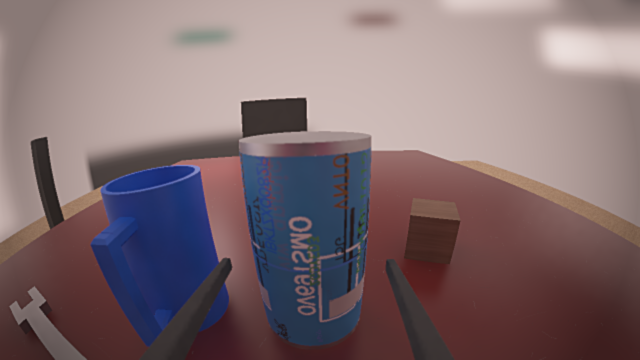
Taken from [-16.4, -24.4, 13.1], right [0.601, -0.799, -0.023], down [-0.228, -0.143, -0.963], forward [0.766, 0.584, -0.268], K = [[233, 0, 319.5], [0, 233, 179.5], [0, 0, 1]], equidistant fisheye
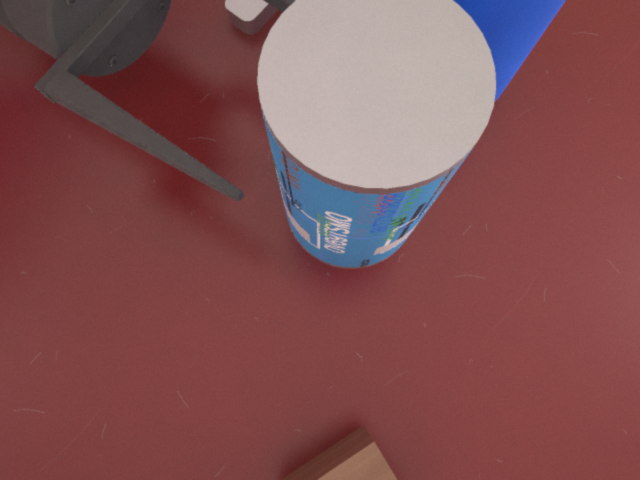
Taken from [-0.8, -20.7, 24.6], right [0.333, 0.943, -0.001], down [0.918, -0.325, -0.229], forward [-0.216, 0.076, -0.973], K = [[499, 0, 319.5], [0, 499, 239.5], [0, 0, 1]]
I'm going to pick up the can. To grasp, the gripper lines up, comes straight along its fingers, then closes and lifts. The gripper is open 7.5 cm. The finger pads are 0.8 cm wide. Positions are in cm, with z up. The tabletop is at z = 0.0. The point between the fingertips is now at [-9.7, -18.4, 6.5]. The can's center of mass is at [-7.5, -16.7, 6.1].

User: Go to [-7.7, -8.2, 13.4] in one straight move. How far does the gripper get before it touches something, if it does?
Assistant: About 1.8 cm
